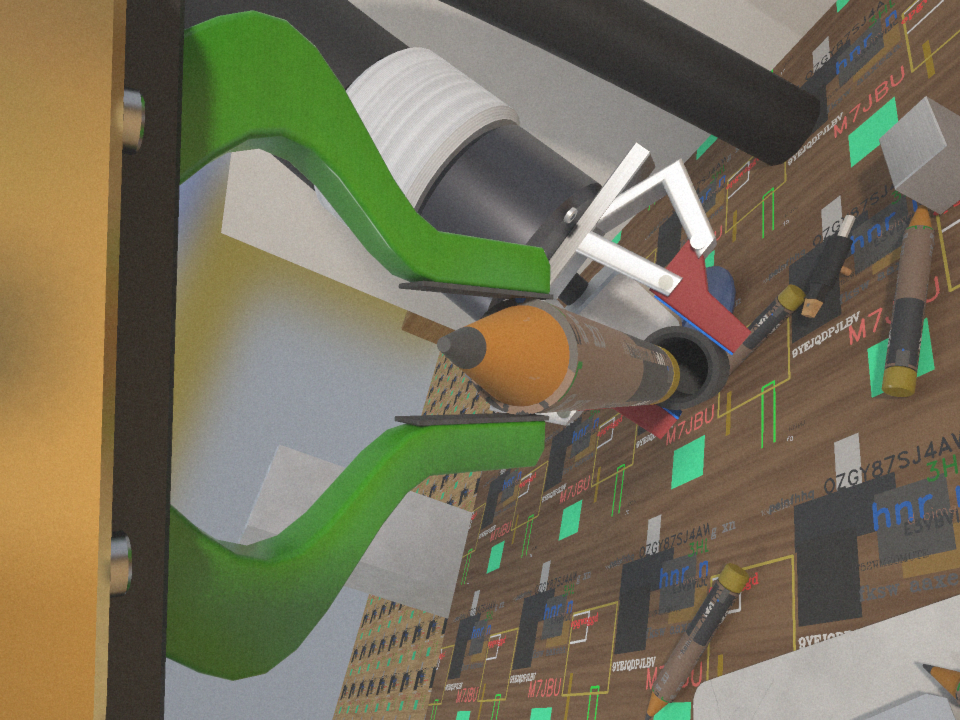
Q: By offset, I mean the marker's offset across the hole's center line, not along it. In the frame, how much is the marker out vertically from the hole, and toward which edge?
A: 2 mm, toward the bottom edge
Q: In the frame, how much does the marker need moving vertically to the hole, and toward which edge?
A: 2 mm, toward the top edge
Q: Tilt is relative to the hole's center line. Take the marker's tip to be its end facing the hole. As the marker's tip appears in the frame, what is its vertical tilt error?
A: Tip tilted down
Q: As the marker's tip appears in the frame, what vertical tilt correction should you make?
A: Tip tilted up
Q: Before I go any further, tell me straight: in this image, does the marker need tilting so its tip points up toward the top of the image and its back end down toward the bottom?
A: Yes
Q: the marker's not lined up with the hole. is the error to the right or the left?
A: to the left
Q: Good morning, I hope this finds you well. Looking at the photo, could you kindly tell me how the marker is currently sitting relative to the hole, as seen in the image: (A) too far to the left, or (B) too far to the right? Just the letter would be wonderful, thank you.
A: A
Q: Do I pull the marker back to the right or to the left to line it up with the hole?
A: right
